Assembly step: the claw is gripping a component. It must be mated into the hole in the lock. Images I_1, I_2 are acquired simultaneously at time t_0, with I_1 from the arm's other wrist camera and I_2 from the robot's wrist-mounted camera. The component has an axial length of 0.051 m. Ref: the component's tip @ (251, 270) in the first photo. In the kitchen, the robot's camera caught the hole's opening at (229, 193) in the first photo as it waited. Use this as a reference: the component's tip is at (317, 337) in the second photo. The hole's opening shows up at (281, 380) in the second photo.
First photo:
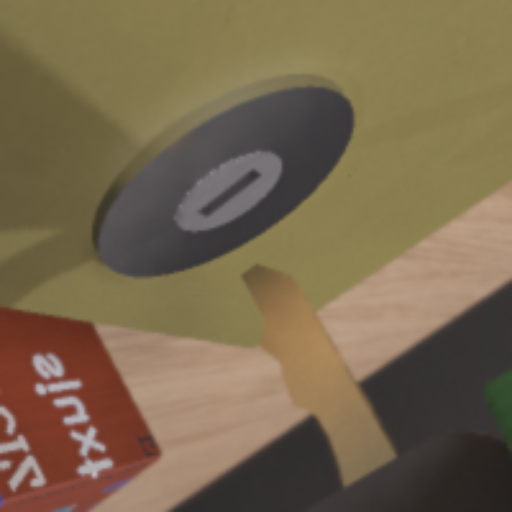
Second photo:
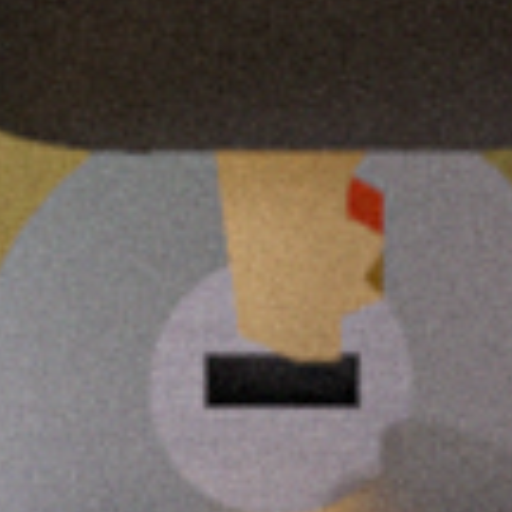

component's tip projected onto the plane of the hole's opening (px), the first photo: (212, 202)
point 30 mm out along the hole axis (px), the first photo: (369, 436)
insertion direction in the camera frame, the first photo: [-0.48, -0.87, 0.13]
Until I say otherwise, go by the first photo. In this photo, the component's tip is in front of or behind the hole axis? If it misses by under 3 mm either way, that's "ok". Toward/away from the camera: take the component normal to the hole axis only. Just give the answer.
ok
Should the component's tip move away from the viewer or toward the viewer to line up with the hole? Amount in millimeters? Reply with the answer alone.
0.4 mm away
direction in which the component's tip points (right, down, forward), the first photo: [-0.49, -0.86, 0.12]
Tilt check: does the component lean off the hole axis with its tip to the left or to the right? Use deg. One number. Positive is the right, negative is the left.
0
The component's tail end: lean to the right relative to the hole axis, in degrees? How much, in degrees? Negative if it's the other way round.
0
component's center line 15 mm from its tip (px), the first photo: (323, 392)
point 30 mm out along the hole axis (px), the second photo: (261, 135)
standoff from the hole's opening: 8.7 mm
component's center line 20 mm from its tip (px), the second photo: (306, 163)
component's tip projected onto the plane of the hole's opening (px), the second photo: (320, 398)
